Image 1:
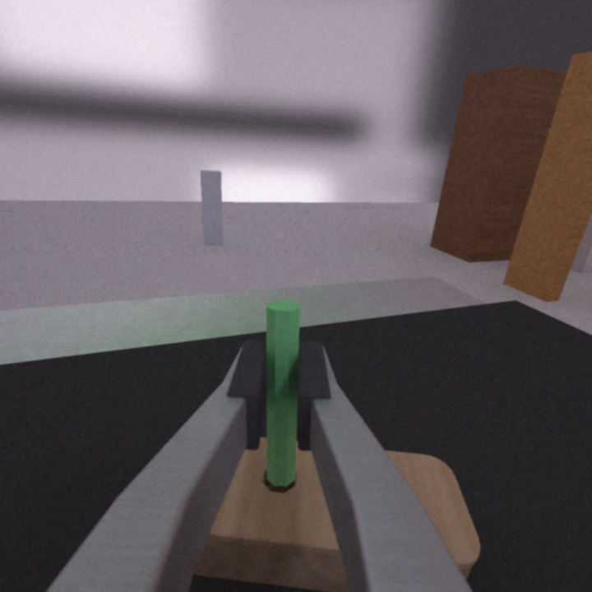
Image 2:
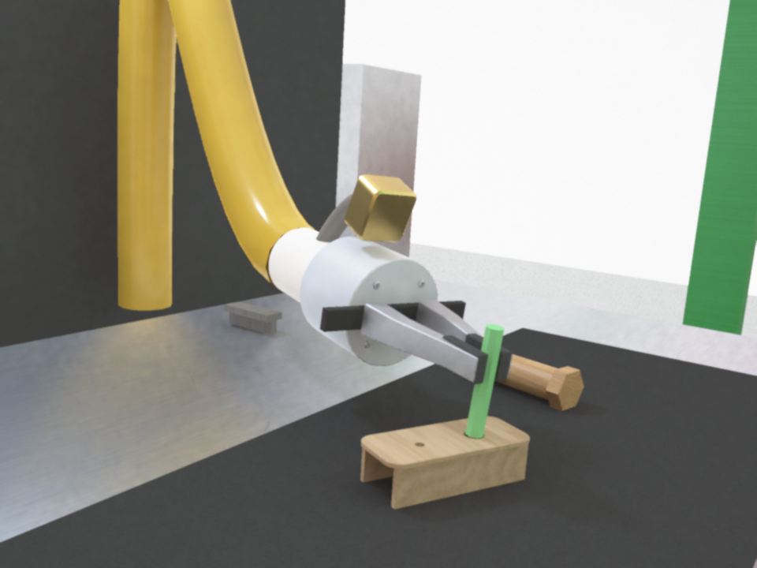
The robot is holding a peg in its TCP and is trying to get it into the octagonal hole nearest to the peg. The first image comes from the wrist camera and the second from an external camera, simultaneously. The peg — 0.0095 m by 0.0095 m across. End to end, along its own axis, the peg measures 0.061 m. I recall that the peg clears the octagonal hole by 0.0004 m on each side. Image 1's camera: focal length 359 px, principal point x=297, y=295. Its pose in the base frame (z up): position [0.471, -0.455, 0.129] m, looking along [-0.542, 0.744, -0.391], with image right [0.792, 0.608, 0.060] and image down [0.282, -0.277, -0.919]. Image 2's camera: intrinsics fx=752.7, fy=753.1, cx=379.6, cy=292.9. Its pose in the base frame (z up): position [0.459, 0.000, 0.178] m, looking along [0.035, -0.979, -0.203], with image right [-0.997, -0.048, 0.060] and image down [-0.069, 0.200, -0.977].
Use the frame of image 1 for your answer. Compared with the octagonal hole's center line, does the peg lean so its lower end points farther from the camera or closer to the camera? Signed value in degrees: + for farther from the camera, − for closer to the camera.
-5.6
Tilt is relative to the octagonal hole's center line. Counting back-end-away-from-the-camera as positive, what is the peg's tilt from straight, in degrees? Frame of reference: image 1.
5.6 degrees
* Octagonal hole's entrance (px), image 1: x=279, y=477
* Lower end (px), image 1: x=281, y=474
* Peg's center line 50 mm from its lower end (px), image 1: x=282, y=340
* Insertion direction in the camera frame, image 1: [-0.06, 0.92, 0.39]
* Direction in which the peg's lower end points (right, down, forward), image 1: [-0.02, 0.95, 0.30]
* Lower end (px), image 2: x=474, y=434
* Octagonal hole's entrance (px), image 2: x=474, y=434
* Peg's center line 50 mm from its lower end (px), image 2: x=491, y=347
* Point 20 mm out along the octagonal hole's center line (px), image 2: x=477, y=399
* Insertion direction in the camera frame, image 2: [-0.06, 0.98, 0.20]
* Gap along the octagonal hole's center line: 1 mm
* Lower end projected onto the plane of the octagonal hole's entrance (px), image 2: x=474, y=435
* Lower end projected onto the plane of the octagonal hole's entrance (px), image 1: x=281, y=476
